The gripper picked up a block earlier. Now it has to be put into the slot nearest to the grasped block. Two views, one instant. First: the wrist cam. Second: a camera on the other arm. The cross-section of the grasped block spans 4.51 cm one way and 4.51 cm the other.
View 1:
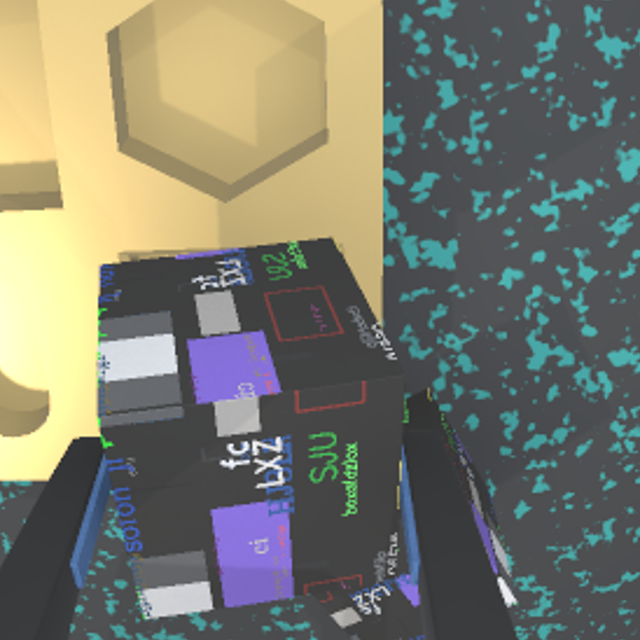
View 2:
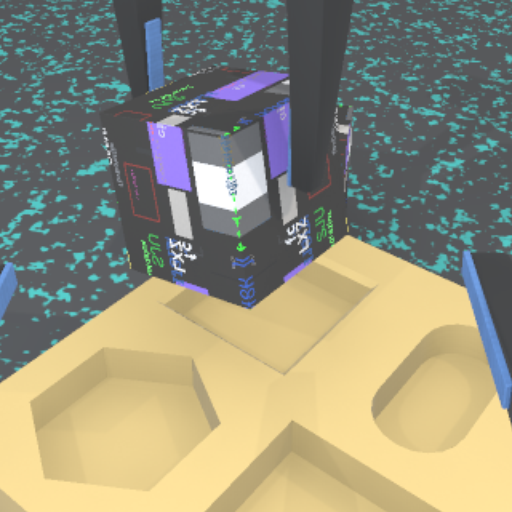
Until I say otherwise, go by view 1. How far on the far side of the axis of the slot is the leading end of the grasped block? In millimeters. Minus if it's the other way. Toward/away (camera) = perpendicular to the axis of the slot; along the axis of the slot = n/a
-13.1
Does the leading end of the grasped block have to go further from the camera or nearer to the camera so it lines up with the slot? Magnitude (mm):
further, 13.1 mm
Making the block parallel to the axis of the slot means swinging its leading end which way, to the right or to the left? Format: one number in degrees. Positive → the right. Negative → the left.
11.7
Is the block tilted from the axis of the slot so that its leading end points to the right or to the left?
left
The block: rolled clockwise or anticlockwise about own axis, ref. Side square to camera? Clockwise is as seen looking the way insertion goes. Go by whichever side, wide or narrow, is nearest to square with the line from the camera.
clockwise
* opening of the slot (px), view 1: (237, 346)
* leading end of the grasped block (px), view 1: (226, 349)
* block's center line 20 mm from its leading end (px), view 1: (239, 407)
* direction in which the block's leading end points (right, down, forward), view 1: [-0.20, -0.50, 0.84]
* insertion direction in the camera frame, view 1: [-0.01, -0.47, 0.88]
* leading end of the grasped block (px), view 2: (240, 251)
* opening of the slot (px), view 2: (269, 291)
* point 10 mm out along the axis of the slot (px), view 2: (270, 266)
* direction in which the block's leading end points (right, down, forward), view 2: [0.11, 0.93, 0.35]
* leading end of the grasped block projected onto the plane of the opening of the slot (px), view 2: (241, 313)
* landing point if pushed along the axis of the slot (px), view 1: (235, 296)
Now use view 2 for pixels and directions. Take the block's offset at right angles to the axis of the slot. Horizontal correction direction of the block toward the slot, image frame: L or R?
R
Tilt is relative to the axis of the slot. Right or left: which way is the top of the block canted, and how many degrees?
Left, 7.2 degrees
